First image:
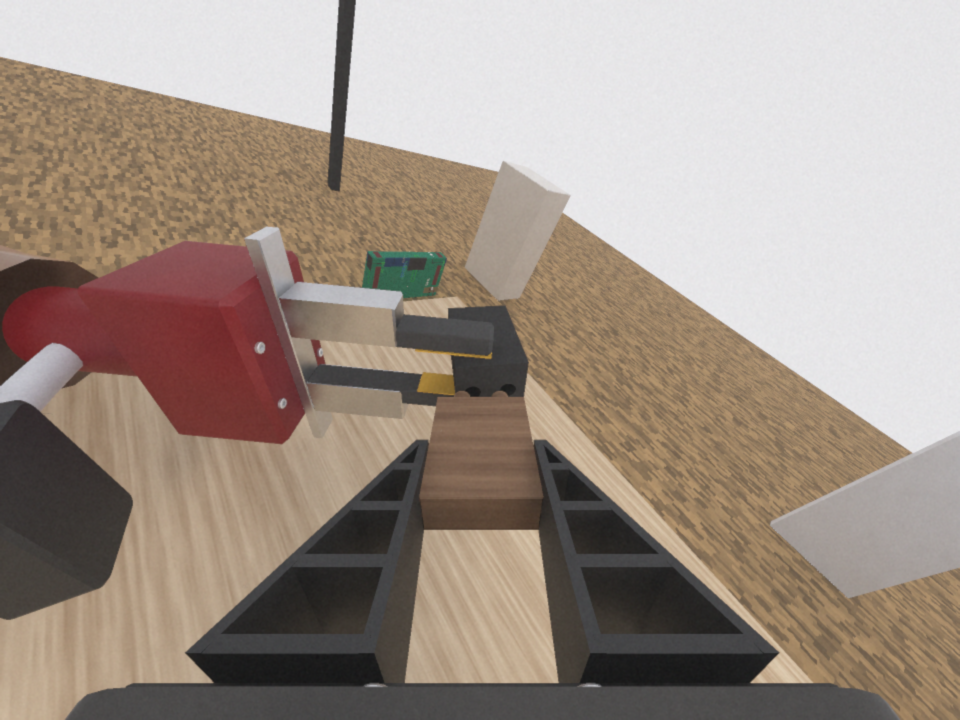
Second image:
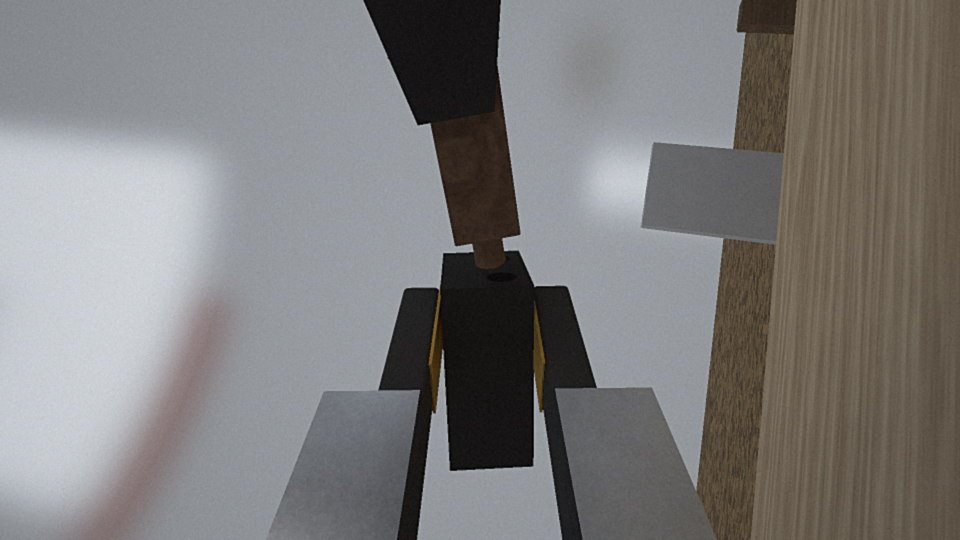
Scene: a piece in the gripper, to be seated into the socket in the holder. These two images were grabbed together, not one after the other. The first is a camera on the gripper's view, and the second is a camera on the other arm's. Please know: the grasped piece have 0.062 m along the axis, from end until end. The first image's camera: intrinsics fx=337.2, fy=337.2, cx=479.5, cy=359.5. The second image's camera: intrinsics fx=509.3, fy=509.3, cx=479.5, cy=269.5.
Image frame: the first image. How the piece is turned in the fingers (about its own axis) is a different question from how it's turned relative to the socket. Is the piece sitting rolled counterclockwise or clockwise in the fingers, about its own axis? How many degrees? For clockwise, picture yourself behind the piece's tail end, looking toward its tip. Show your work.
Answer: Across its tip, its midline runs from [454, 397] to [507, 397]
Square in the fingers, that would run from [454, 397] to [507, 397]
So it's rolled about 0°
Answer: 0°
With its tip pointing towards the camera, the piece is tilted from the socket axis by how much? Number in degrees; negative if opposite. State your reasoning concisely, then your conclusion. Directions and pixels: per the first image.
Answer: If it were straight, the piece would be seen about 45° from end-on
It's seen about 36° from end-on
Its tail end leans 45 - 36 = 9° towards the camera, so its tip points away from the camera
Answer: -9
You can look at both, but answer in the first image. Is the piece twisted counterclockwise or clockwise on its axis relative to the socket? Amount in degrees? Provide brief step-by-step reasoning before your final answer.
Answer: Across its tip, its midline runs from [454, 397] to [507, 397]
Matched to the socket, that would run from [454, 396] to [507, 397]
So it's rolled about 1° counterclockwise
Answer: Counterclockwise, 1°
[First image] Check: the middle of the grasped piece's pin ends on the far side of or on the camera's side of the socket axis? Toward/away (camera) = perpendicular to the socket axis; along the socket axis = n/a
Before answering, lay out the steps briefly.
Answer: The first image: tip at [480, 397], socket at [490, 391]
The second image: tip at [488, 250], socket at [499, 267]
Let g be the gap along the axis, d the offset away from the first image's camera, and s the offset to the right in the first image
s ≈ -4.9 mm
In the first image it looks 1.5 mm out along the axis: 0.69 g + 0.72 d + 0.02 s = 1.5
In the second image it looks -2.9 mm across the axis (right is positive): 0.97 d - 0.26 s = -2.9
Solving: g = 6.8 mm, d = -4.3 mm
Answer: Camera's side
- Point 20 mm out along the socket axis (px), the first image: [497, 421]
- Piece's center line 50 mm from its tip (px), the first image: [481, 483]
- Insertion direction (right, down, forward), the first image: [-0.14, -0.61, 0.78]
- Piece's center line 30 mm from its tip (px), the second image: [469, 140]
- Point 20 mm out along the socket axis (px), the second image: [497, 198]
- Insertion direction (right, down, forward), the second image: [0.03, 0.95, 0.30]
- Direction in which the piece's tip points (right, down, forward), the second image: [0.16, 0.89, 0.43]
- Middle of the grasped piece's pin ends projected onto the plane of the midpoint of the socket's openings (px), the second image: [488, 273]
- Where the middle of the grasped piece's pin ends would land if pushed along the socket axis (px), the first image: [478, 387]
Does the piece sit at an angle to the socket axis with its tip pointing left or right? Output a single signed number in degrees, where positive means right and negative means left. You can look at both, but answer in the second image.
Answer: 8
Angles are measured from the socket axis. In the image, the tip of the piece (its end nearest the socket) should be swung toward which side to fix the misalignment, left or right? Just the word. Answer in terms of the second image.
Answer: left
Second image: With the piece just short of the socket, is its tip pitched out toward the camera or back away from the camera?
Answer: Back away from the camera
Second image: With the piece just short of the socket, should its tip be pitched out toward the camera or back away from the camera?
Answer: Out toward the camera
